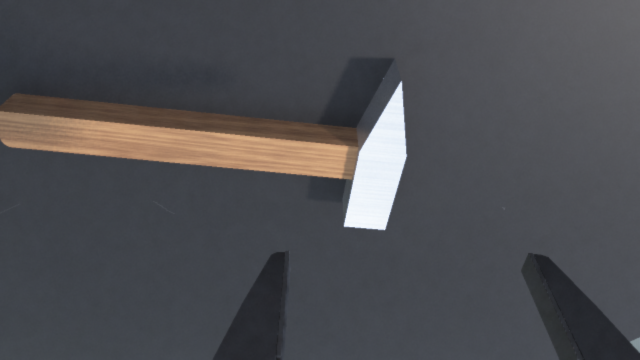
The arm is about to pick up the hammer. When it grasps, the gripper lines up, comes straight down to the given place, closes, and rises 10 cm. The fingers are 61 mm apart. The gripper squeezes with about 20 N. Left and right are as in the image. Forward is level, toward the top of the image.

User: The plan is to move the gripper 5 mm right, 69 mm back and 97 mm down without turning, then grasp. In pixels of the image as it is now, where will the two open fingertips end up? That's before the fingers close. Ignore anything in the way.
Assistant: (316, 205) and (432, 206)

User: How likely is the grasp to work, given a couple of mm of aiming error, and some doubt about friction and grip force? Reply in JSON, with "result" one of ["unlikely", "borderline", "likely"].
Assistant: {"result": "likely"}

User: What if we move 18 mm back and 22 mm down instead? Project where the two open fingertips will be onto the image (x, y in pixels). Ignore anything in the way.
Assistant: (296, 243) and (484, 245)

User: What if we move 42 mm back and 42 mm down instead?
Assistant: (300, 247) and (456, 249)

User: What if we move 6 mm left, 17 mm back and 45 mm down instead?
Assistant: (282, 195) and (451, 197)

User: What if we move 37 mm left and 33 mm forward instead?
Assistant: (111, 157) and (394, 159)

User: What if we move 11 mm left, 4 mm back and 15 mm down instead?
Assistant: (254, 230) and (463, 231)
